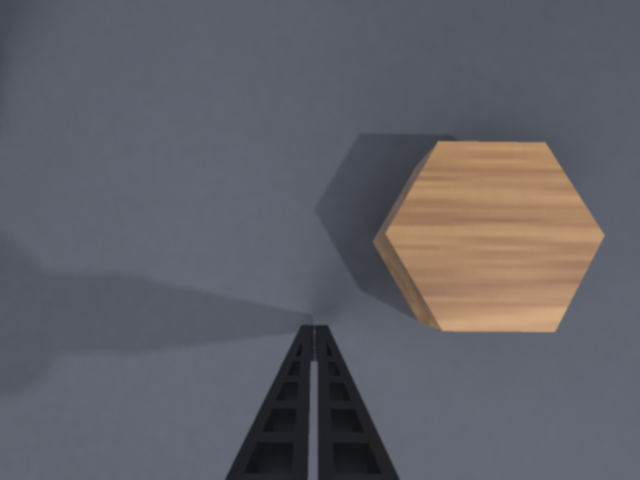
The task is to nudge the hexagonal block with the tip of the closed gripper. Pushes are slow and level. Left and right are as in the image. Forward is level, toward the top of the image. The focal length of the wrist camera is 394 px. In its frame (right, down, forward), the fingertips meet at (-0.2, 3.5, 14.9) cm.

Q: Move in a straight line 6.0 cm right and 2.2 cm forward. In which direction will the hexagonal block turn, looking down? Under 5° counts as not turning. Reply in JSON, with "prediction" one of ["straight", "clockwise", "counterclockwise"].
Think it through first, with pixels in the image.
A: The push goes from (314, 331) to (469, 273).
In the image, it goes mostly right.
The center of mass is at (477, 238). Projected to the push's height, it's at (468, 241).
The push's line passes below the center of mass.
Pushing right, below the center of mass, turns it counterclockwise.
Answer: {"prediction": "counterclockwise"}
